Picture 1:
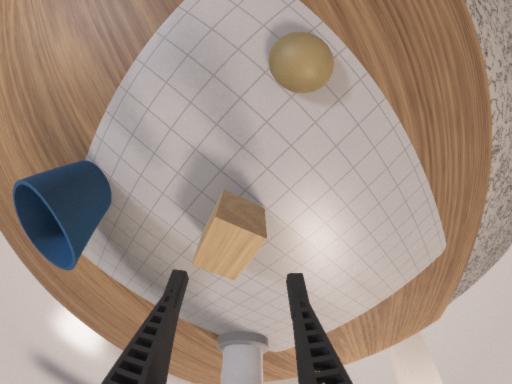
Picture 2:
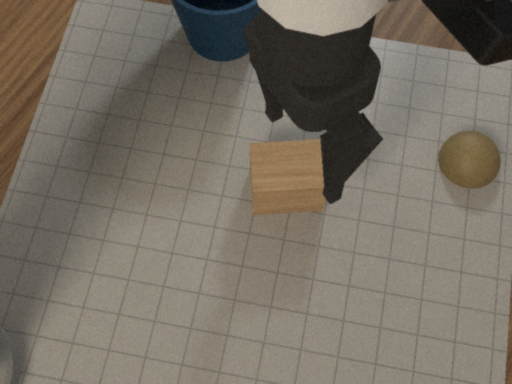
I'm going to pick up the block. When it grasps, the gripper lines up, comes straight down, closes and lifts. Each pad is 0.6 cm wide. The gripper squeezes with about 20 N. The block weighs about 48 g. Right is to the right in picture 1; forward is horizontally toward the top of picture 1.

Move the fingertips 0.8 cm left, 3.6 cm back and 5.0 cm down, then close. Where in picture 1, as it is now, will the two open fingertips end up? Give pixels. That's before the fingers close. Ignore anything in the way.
(200, 258) and (267, 260)

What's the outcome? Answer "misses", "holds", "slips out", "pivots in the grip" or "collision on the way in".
slips out

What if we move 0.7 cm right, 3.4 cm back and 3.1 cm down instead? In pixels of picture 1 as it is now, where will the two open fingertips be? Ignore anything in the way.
(212, 274) and (285, 275)

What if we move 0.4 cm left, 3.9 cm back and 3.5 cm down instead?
(202, 274) and (273, 276)

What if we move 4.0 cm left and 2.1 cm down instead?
(145, 248) and (223, 254)

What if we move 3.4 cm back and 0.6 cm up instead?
(196, 311) and (282, 313)
